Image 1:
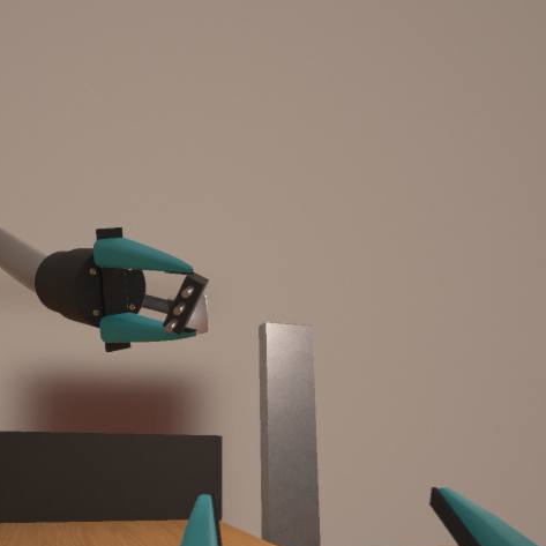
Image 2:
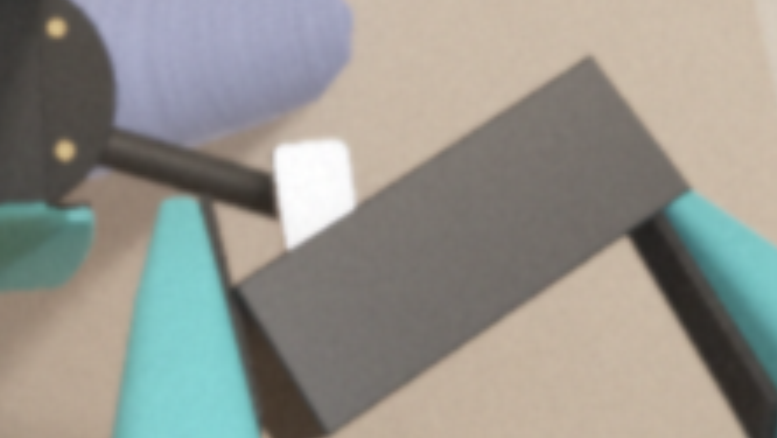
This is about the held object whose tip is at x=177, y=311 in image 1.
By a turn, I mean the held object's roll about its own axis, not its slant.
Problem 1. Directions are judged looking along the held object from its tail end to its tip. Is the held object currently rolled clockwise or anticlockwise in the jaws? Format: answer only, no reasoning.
anticlockwise
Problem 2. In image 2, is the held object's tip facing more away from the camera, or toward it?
away
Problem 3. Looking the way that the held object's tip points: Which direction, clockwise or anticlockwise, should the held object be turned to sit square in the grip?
clockwise
